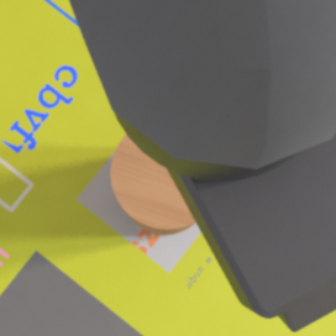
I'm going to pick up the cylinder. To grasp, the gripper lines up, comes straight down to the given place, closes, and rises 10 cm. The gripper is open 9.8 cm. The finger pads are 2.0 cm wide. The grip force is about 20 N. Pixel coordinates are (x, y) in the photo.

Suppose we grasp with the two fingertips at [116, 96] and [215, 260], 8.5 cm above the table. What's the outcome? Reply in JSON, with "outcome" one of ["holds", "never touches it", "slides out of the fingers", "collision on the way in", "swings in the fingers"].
{"outcome": "holds"}
